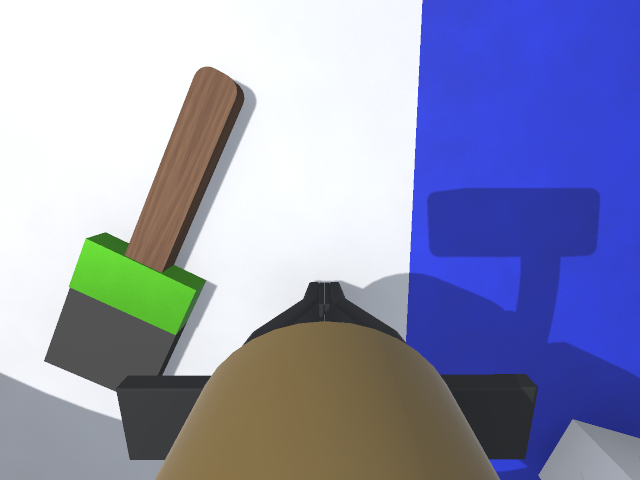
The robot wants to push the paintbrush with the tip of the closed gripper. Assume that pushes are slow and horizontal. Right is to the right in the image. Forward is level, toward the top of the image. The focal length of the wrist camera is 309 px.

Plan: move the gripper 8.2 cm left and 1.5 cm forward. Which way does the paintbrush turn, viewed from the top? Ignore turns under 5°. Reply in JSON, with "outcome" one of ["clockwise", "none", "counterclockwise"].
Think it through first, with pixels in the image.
The push goes from (324, 303) to (155, 273).
In the image, it goes mostly left.
The center of mass is at (144, 273).
The push's line passes through the center of mass.
Pushing left, through the center of mass, slides it with almost no turn.
Answer: {"outcome": "none"}

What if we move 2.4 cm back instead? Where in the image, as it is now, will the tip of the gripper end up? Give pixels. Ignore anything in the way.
(324, 346)
